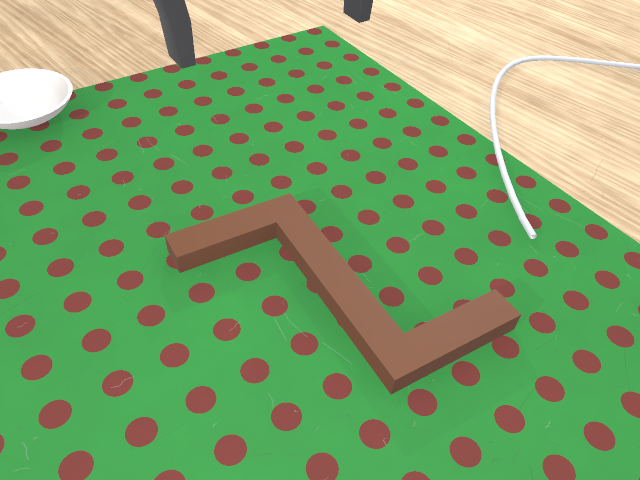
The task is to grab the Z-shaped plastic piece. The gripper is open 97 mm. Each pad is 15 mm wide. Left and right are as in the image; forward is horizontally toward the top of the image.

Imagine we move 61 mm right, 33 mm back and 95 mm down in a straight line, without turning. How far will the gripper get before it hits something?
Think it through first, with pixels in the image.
Path of the gripper's tip: [275, 36] to [375, 217]
Height above the table: 134 mm to 39 mm
Nothing is in the way.
Answer: All the way
